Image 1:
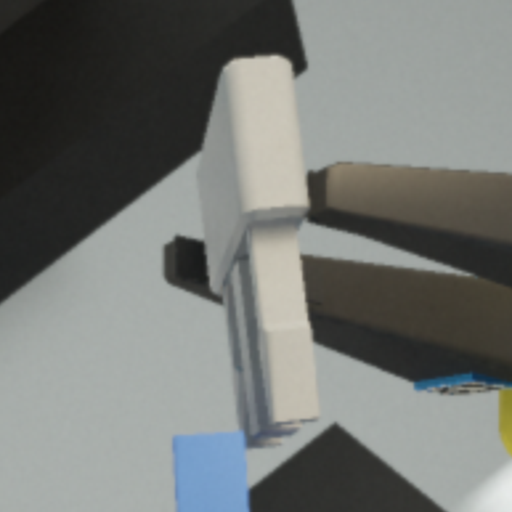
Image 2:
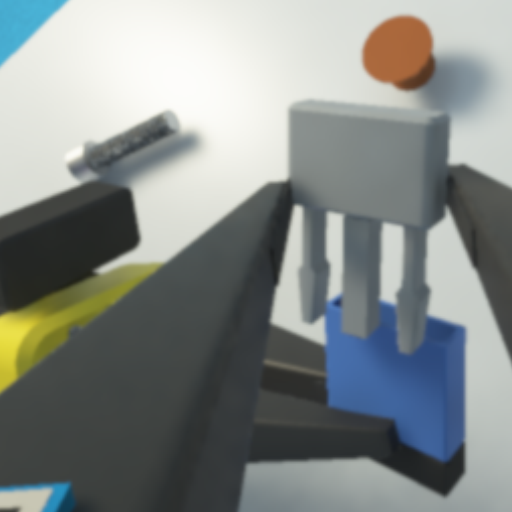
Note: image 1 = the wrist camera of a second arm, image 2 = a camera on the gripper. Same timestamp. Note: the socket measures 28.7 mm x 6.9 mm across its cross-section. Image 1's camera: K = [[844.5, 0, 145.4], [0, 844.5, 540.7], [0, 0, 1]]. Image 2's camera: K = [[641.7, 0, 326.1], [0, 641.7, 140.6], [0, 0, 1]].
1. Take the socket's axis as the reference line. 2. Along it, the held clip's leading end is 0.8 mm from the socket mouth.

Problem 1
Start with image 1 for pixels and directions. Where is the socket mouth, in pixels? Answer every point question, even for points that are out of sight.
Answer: (208, 446)

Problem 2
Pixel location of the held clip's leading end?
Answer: (277, 435)

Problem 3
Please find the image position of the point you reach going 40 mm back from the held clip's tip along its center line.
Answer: (243, 163)

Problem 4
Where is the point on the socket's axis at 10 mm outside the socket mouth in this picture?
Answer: (204, 377)

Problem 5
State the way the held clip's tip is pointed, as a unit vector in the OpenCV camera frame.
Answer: [0.12, 0.99, -0.03]

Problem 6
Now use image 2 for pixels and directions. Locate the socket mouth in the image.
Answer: (391, 315)

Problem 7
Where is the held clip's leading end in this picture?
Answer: (360, 330)

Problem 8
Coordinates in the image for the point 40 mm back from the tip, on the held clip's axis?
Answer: (365, 140)

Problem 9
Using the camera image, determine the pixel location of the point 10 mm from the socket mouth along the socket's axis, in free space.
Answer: (390, 273)

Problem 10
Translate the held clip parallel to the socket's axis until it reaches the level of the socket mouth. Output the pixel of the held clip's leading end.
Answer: (360, 334)

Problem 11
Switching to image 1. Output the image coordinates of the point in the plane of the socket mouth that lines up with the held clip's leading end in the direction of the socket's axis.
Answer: (277, 440)

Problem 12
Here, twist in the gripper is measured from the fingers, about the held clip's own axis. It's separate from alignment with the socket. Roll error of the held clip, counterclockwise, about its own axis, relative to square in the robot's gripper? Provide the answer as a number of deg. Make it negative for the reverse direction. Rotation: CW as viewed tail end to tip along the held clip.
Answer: -29

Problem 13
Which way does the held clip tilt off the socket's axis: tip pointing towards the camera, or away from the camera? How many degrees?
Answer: towards, 1 deg

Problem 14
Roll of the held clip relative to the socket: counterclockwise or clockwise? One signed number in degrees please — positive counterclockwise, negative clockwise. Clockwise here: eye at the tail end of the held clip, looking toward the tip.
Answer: +8

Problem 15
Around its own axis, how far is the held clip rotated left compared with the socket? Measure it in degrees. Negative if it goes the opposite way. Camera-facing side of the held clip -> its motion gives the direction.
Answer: -8

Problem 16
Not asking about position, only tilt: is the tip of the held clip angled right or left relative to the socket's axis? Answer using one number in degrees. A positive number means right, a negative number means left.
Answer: +4

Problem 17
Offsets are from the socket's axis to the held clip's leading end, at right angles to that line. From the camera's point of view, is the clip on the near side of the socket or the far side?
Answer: The near side.

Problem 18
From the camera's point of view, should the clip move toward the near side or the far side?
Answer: Toward the far side.

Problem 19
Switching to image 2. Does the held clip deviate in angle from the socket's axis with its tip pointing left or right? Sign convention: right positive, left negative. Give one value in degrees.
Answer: -3

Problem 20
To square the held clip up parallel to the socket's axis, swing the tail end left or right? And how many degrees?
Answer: left, 3 deg
